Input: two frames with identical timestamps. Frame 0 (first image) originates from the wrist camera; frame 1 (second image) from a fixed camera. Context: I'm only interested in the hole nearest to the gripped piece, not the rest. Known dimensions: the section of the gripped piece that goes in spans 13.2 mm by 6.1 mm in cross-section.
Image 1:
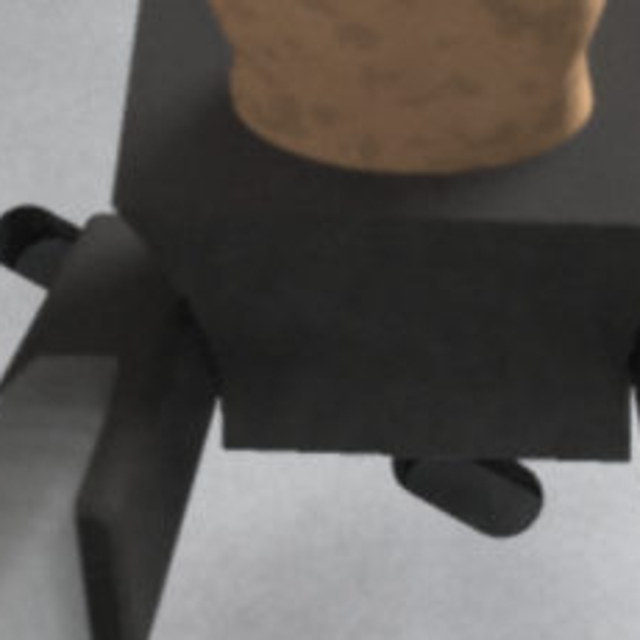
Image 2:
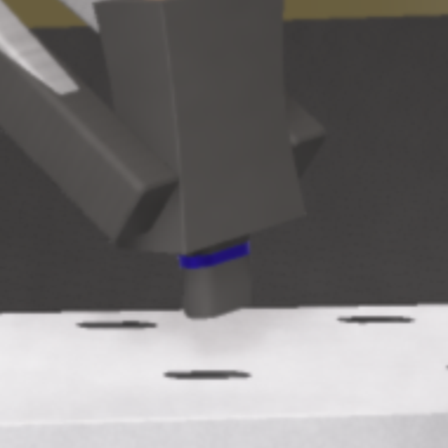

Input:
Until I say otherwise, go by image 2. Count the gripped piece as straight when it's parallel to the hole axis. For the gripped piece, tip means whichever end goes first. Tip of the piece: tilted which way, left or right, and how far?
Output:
7.2° to the right
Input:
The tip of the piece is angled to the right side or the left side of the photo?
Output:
It is angled to the right side.
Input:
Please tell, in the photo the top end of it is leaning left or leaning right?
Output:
left
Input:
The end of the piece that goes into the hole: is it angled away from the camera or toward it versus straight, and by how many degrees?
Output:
Away from the camera, 3.3°
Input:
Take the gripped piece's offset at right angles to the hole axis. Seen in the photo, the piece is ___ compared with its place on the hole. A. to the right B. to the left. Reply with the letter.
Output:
A
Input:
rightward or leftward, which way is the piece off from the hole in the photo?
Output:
rightward
